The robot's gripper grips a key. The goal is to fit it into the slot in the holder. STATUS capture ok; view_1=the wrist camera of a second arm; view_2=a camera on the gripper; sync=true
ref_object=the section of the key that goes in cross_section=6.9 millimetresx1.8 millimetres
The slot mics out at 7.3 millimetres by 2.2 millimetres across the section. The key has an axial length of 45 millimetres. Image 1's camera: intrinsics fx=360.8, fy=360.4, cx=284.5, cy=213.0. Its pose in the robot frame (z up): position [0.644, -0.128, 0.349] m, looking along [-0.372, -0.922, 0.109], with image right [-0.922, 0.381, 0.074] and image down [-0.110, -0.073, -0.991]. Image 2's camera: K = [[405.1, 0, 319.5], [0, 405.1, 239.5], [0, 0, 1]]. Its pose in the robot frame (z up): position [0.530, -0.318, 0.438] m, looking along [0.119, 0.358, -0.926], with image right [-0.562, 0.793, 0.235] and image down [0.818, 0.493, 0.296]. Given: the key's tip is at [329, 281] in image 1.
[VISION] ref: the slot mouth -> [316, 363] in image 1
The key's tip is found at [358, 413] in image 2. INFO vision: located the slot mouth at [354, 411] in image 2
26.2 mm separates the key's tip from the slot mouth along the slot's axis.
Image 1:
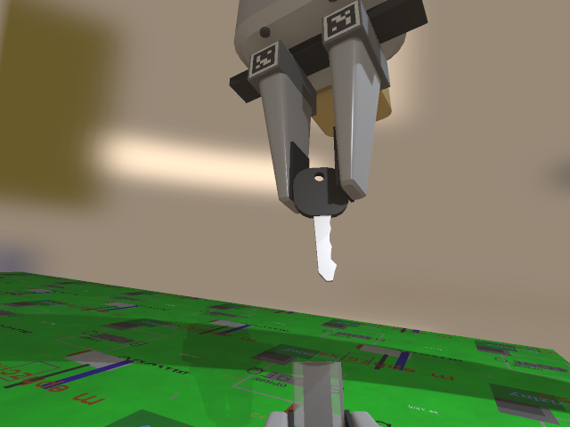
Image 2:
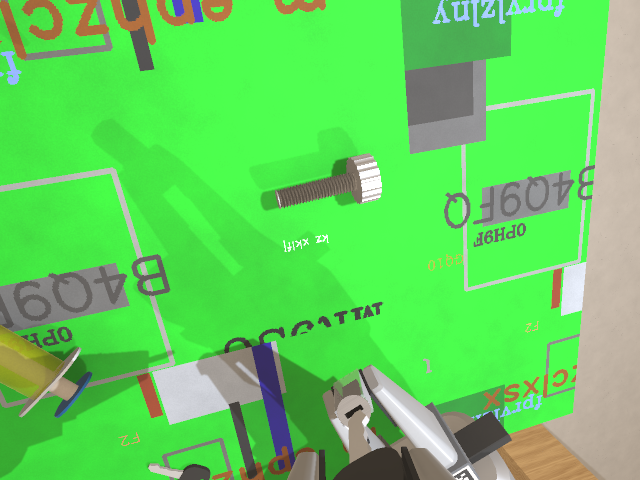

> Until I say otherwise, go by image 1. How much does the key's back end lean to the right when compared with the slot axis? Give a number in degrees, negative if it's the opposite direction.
-2
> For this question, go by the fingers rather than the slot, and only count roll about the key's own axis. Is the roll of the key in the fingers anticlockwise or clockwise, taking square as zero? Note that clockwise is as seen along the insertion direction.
anticlockwise
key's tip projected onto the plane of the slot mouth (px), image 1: [334, 365]
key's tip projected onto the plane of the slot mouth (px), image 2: [353, 379]
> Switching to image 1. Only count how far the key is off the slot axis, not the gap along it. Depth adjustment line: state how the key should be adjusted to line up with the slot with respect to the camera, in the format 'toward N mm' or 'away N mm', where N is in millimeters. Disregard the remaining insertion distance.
toward 11.0 mm
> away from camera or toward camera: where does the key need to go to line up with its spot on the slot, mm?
toward camera, 11.0 mm
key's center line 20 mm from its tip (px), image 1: [324, 227]
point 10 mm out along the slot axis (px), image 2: [355, 425]
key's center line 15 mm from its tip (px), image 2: [361, 441]
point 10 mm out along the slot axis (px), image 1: [314, 326]
